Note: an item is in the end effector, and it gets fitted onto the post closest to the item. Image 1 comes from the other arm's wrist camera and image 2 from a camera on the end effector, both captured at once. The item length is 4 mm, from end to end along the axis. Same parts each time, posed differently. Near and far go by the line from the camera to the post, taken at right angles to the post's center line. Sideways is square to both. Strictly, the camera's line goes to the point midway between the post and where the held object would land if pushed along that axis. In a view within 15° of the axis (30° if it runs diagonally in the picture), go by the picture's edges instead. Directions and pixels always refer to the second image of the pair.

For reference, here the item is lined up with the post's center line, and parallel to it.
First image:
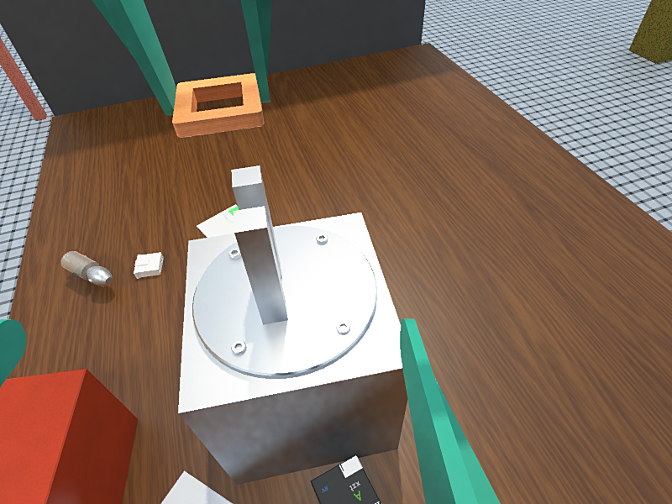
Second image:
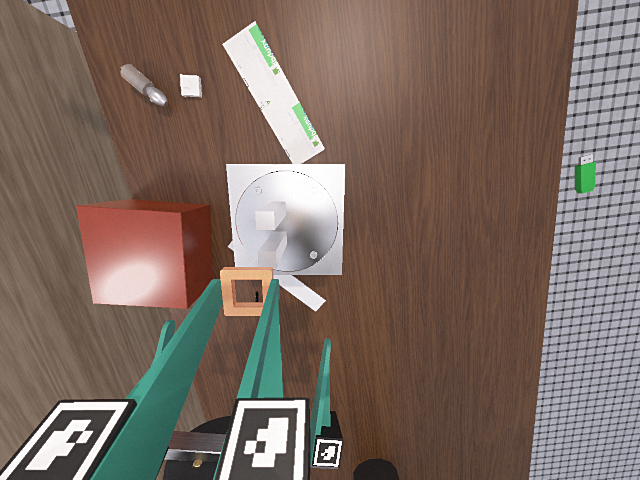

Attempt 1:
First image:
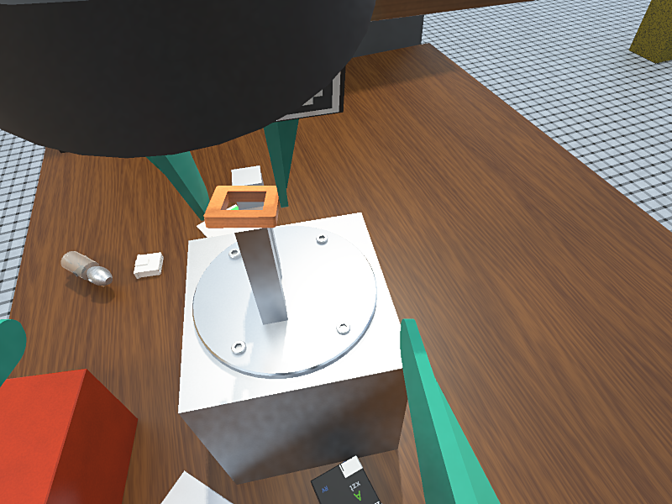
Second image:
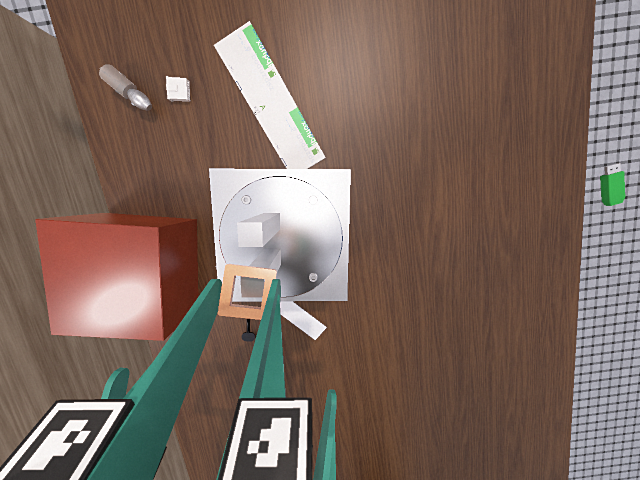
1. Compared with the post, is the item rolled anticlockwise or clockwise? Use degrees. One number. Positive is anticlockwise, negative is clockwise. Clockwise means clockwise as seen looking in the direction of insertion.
-9

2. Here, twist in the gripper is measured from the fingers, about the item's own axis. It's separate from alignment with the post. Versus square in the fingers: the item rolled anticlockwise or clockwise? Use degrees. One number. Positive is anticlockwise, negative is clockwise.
-8

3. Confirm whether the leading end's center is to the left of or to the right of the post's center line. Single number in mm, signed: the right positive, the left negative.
-0.6

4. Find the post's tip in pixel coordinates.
(252, 286)

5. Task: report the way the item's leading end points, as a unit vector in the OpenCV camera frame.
[-0.12, 0.03, 0.99]
